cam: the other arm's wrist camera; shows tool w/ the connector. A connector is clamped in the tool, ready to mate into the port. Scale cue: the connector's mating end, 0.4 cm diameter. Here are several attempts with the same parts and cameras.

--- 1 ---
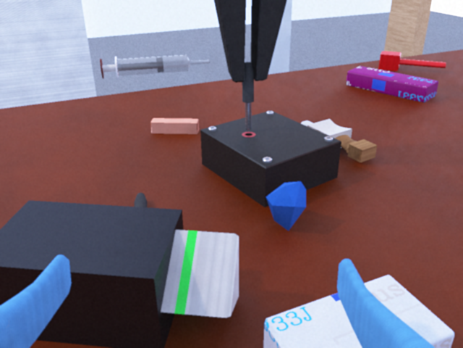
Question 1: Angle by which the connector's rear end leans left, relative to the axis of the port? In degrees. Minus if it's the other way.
1.0

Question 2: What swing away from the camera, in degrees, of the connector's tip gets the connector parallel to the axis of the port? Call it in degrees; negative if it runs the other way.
2.5

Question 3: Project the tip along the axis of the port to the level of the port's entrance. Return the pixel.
(248,131)

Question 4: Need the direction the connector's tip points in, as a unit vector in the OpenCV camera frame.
[0.03, 0.90, 0.44]

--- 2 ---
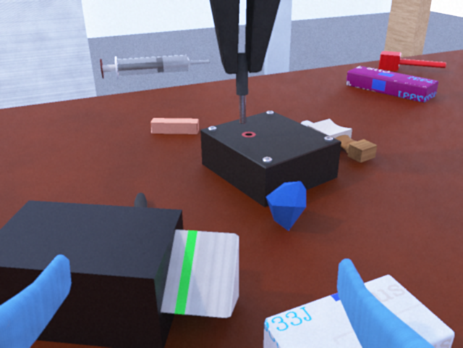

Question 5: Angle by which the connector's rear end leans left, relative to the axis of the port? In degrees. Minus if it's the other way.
1.3

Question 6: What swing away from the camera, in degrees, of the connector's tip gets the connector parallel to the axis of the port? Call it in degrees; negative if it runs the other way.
1.9

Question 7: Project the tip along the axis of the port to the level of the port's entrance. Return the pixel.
(242,137)

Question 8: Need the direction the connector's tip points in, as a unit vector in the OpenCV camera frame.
[0.03, 0.90, 0.44]

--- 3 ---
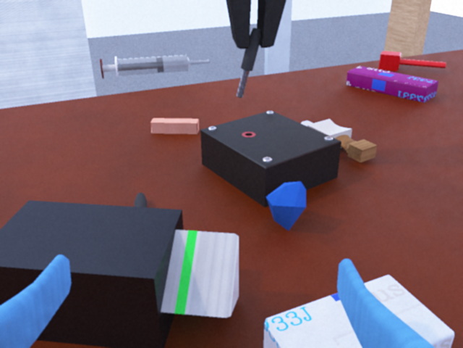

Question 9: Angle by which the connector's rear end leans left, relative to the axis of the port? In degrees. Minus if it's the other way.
-13.7

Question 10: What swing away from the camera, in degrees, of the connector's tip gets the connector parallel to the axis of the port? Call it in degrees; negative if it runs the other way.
-3.7

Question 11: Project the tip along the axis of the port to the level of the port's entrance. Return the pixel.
(239,131)

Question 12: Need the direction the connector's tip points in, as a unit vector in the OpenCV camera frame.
[-0.23, 0.82, 0.52]

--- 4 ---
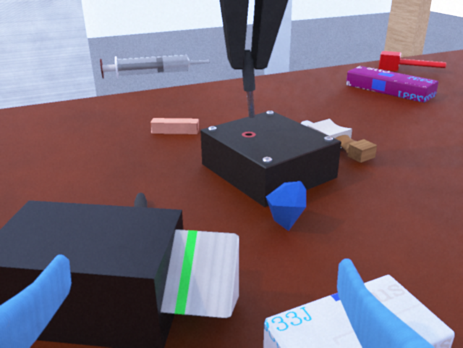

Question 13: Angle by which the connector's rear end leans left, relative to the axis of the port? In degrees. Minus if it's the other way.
4.9

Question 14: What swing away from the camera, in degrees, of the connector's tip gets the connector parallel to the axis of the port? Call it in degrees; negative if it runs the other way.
-4.7

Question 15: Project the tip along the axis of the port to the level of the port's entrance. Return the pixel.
(251,132)

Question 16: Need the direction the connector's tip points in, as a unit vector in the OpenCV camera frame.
[0.10, 0.84, 0.54]

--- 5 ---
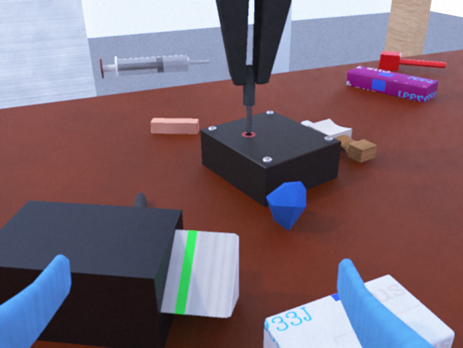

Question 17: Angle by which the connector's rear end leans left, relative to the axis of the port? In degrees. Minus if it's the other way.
0.0

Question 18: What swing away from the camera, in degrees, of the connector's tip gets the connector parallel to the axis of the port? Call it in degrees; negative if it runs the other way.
0.0

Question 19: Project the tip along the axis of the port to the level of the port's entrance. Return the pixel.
(248,134)

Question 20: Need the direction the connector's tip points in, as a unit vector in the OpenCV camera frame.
[0.01, 0.88, 0.47]

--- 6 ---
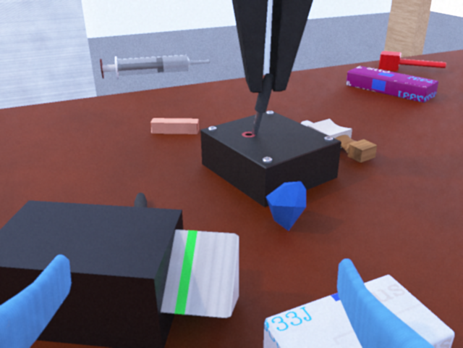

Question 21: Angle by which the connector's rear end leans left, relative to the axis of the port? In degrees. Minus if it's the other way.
-10.7

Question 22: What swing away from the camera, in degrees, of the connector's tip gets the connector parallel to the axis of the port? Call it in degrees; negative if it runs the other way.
-14.1

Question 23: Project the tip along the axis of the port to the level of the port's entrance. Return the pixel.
(254,134)

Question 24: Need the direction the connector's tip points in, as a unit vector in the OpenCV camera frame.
[-0.17, 0.72, 0.67]

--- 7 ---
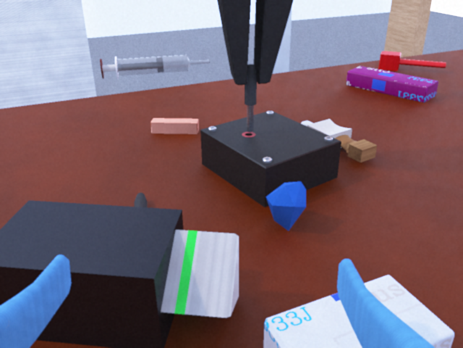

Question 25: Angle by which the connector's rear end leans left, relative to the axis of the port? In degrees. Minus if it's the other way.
0.0

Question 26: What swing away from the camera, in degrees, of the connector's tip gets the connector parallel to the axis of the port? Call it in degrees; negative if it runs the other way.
0.0

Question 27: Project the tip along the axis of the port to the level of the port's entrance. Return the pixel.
(250,133)

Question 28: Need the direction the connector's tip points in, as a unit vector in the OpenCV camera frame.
[0.01, 0.88, 0.47]
